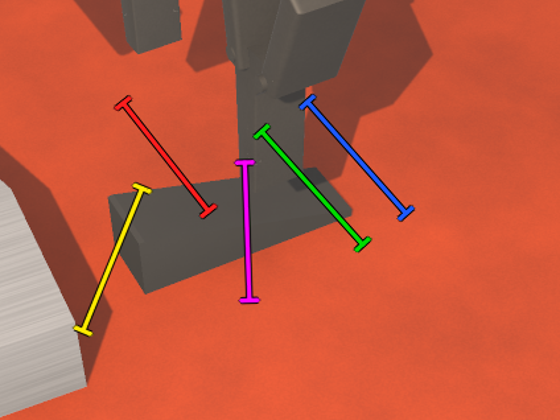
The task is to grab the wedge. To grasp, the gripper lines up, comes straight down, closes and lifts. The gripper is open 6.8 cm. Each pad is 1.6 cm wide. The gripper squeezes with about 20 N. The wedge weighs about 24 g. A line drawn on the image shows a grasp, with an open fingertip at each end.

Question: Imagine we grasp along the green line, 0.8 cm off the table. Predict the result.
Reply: A finger catches its edge, and pushes it aside.
